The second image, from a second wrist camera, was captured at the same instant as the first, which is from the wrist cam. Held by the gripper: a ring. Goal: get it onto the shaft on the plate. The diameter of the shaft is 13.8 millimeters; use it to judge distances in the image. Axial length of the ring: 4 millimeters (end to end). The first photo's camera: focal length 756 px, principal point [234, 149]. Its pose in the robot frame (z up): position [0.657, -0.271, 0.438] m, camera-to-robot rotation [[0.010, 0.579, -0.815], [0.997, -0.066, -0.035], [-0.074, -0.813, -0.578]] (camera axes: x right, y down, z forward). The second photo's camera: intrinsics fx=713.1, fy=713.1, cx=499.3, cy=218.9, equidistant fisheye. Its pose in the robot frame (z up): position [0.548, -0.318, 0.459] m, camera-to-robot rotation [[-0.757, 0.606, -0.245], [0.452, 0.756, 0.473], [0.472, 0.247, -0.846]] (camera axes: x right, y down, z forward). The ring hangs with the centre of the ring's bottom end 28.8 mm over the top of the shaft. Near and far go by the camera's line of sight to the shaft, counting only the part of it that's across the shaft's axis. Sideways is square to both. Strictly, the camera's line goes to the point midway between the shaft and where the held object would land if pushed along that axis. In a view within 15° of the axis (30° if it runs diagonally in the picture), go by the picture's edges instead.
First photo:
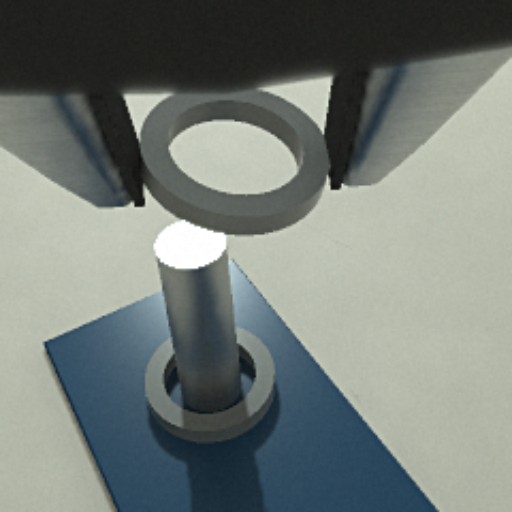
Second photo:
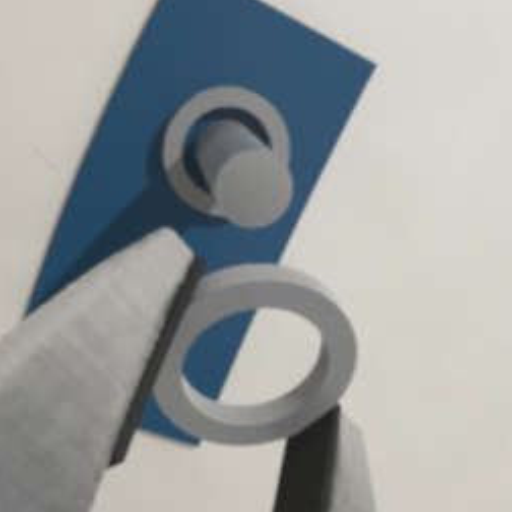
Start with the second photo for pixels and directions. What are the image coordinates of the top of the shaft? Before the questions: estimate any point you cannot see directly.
[254, 189]
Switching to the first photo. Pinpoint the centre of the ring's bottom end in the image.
[232, 164]
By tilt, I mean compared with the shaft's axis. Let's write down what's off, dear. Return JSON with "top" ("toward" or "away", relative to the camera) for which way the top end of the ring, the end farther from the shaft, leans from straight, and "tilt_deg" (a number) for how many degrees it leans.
{"top": "toward", "tilt_deg": 9}
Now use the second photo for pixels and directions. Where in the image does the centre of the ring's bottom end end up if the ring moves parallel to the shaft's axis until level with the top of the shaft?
[224, 283]
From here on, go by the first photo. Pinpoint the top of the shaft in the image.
[190, 243]
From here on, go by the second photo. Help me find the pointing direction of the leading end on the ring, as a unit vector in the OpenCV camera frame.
[-0.45, -0.48, 0.76]
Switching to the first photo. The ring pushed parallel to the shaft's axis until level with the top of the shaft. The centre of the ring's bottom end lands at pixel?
[244, 294]
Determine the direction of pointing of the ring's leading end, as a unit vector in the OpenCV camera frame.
[-0.14, 0.72, 0.68]
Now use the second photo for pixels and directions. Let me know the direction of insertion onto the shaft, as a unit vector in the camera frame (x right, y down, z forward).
[-0.47, -0.25, 0.85]
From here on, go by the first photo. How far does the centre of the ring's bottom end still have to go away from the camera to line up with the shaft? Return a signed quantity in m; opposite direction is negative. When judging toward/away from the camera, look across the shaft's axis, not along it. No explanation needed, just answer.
0.015
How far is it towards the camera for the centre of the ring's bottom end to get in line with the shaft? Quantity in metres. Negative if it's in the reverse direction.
-0.015
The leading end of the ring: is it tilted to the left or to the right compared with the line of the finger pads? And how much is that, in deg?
11 degrees left
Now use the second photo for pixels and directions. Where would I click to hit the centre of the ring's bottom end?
[250, 351]
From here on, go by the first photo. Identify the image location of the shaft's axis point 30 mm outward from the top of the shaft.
[171, 112]
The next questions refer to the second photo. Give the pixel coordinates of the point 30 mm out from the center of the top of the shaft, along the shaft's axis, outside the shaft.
[289, 236]
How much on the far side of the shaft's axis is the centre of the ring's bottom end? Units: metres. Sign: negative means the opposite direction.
0.013
